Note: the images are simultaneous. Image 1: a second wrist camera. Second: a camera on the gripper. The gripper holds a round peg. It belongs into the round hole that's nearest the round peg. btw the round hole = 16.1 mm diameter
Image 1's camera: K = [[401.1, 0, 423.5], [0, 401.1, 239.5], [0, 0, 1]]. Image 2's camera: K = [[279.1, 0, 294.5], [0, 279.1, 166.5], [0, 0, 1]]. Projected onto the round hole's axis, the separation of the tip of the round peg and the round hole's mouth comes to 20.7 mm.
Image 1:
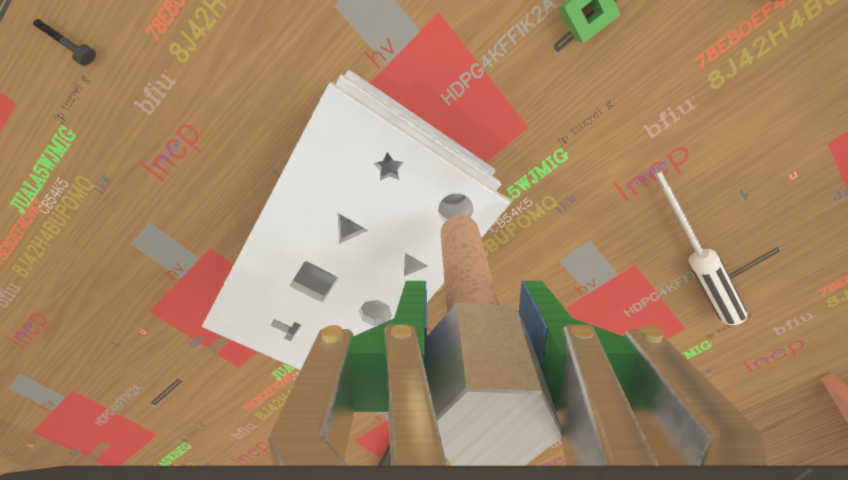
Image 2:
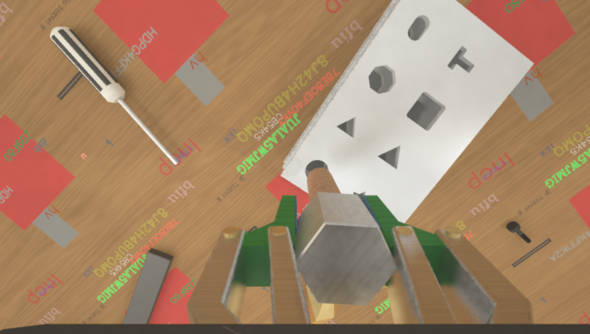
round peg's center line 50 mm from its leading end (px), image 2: (329, 210)
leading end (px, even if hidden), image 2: (319, 179)
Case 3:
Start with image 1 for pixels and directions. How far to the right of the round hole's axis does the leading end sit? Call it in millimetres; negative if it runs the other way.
0.1
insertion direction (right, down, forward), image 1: [0.00, -0.48, 0.88]
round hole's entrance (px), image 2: (317, 171)
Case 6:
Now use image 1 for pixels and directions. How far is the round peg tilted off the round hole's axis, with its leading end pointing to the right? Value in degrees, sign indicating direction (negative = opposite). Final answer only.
0
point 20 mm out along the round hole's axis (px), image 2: (319, 179)
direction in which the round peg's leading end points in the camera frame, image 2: [0.00, -0.22, 0.98]
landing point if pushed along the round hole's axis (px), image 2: (316, 171)
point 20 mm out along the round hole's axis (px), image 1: (459, 230)
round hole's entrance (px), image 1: (455, 209)
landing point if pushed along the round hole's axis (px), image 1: (455, 209)
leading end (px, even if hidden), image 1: (459, 230)
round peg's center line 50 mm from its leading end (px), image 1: (472, 307)
